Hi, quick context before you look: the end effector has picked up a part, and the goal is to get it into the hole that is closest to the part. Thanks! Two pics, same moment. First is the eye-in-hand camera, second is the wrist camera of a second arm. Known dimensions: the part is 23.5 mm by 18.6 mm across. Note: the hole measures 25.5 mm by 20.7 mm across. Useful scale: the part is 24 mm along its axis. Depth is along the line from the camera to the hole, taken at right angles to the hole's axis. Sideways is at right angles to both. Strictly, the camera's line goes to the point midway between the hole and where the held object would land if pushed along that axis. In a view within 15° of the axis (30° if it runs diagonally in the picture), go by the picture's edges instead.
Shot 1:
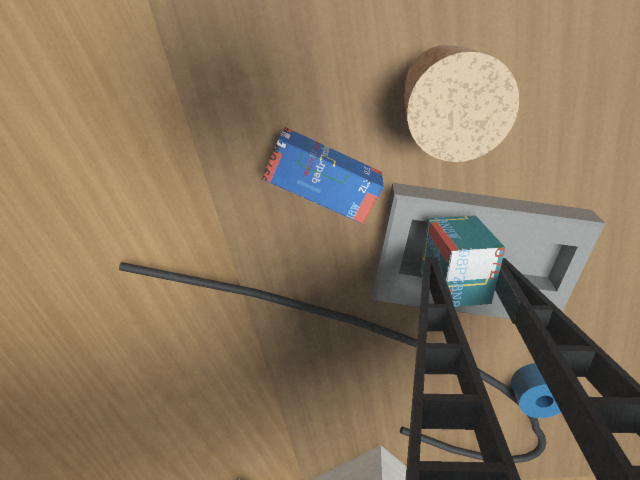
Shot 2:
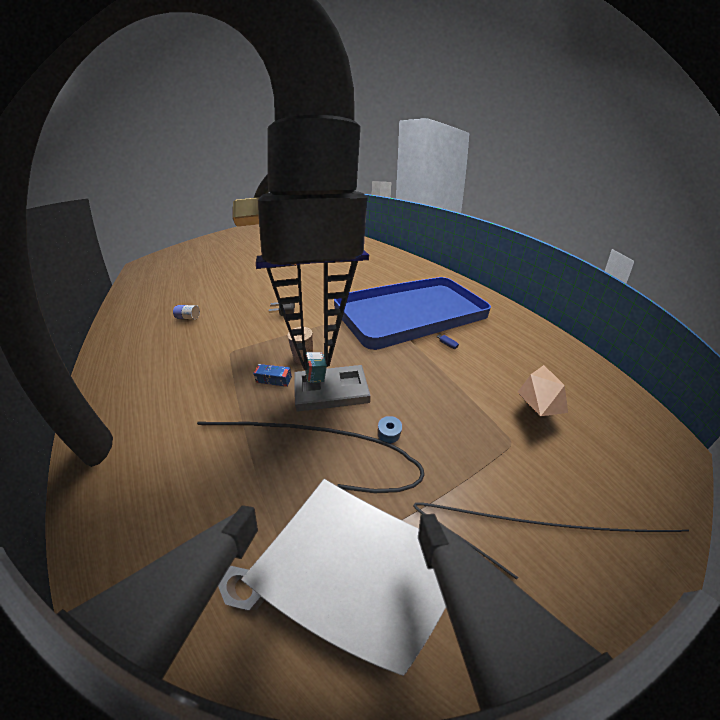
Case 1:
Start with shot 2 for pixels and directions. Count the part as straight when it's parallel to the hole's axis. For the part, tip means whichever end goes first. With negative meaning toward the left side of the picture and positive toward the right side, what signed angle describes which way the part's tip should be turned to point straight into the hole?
+11.6°
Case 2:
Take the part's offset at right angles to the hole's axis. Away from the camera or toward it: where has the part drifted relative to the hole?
Away from it
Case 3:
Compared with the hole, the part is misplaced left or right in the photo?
Right
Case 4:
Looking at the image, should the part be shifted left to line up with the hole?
Yes
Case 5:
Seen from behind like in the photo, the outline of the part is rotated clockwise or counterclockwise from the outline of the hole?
counterclockwise
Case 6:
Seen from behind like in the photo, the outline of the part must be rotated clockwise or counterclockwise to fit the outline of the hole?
clockwise
